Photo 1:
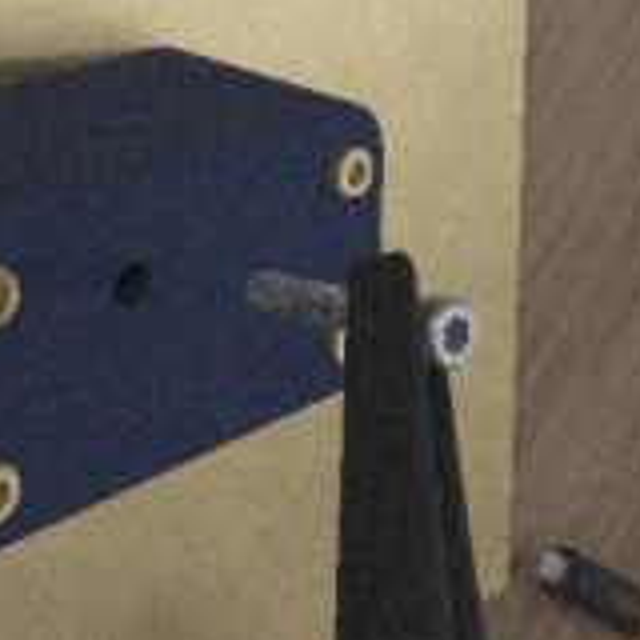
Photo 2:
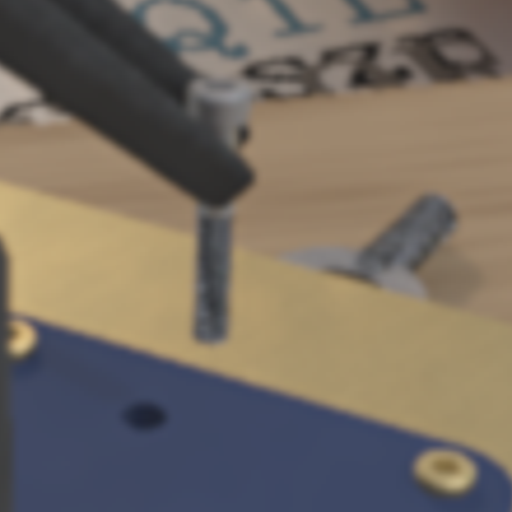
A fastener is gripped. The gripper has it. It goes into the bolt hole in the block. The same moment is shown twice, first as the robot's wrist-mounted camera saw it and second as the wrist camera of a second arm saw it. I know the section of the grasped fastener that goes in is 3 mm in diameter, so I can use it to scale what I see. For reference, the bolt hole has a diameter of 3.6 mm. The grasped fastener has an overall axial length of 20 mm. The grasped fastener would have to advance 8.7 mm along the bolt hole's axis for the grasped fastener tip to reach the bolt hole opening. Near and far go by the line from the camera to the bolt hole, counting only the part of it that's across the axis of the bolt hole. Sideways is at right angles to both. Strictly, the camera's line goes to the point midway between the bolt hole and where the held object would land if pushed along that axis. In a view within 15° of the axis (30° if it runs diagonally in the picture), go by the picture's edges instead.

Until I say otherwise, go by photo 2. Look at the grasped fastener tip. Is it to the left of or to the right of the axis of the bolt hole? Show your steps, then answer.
Leading end at (210, 338), bolt hole at (144, 416)
Gap along the axis ≈ 8.7 mm
Pushed straight in, it lands at (206, 429)
Its miss has a component of 62.4 px right
Scale that way ≈ 12.76 px/mm
Offset = 62.4 / 12.76 = 4.9 mm
=> Right
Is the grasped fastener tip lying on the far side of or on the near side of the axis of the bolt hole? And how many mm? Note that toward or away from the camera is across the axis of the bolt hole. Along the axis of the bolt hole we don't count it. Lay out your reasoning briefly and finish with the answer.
Photo 2: leading end at (210, 338), bolt hole at (144, 416)
Photo 1: leading end at (260, 290), bolt hole at (132, 284)
Let g be the gap along the axis, d the offset away from photo 2's camera, and s the offset to the right in photo 2
s ≈ 4.9 mm
In photo 2 it looks 6.1 mm out along the axis: 0.8 g + 0.6 d - 0.01 s = 6.1
In photo 1 it looks 8.9 mm out along the axis: 0.72 g - 0.57 d + 0.39 s = 8.9
Solving: g = 8.7 mm, d = -1.3 mm
=> Near side, 1.3 mm
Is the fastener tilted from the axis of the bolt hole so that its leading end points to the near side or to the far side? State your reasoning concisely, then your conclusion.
If it were straight, the fastener would be seen about 55° from end-on
It's seen about 65° from end-on
Its tail end leans 65 - 55 = 10° to the far side, so its leading end points to the near side
=> Near side
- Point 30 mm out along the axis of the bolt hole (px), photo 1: (435, 417)
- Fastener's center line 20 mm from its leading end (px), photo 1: (451, 334)
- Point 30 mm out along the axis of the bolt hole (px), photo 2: (154, 87)
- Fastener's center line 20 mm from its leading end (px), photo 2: (219, 92)
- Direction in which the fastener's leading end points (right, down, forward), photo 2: [-0.01, 0.95, 0.32]
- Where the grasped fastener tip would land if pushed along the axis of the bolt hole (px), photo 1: (181, 257)
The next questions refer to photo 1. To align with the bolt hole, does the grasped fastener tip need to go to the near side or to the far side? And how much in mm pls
Near side, 3.9 mm
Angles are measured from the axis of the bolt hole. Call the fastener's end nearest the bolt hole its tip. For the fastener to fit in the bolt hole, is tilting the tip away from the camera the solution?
No
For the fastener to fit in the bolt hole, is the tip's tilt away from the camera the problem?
Yes
